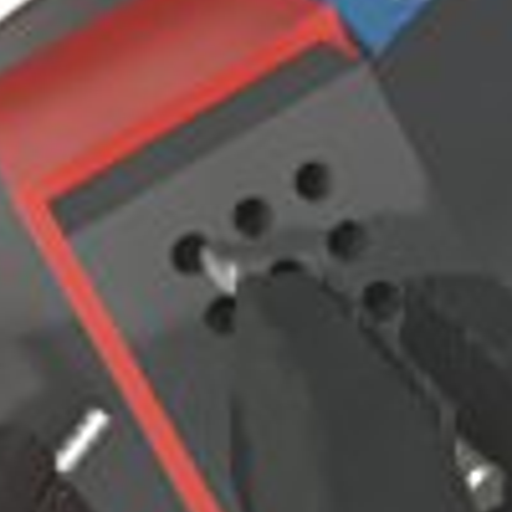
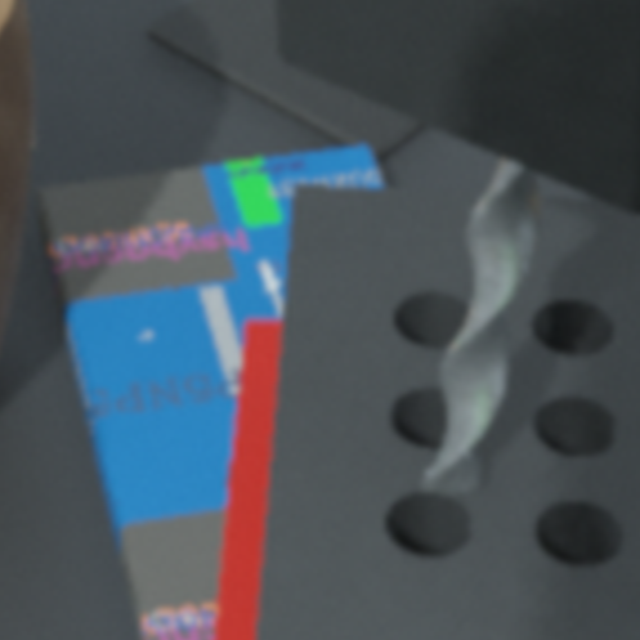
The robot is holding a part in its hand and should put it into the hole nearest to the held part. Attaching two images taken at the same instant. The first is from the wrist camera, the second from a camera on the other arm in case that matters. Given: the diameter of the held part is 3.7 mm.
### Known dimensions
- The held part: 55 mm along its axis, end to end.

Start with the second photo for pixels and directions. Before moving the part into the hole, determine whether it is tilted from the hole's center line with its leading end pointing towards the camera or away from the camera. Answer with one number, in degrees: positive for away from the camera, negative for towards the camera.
-7
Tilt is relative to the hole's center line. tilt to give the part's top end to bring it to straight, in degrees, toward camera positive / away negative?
+7°
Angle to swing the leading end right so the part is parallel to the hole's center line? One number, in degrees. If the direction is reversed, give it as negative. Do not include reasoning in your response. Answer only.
4
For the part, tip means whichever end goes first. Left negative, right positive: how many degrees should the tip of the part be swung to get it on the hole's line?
4°
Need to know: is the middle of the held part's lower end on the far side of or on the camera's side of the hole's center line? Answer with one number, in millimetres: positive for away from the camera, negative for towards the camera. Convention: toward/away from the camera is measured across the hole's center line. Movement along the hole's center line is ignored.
1.9
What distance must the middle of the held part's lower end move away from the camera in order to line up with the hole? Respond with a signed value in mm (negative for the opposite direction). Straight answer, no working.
-1.9
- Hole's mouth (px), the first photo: (191, 254)
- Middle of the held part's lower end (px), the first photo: (213, 259)
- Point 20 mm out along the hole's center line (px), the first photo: (241, 318)
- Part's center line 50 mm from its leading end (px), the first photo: (454, 460)
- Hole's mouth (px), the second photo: (429, 524)
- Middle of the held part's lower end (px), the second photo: (451, 484)
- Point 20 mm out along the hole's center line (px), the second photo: (456, 263)
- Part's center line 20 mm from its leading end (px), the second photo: (510, 193)
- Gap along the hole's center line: 1.5 mm
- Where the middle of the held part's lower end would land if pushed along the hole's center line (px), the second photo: (449, 502)
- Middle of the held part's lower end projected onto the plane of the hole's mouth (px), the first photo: (209, 254)
